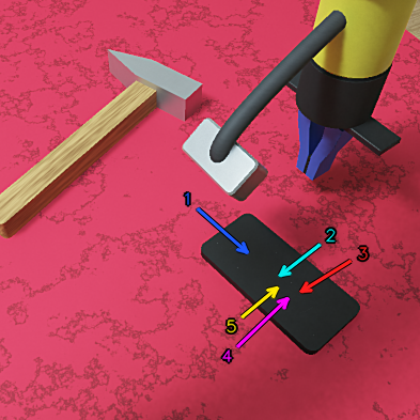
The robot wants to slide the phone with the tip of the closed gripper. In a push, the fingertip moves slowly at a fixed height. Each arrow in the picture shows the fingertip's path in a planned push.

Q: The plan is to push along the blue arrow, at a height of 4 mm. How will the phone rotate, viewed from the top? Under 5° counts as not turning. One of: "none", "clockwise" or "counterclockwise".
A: none
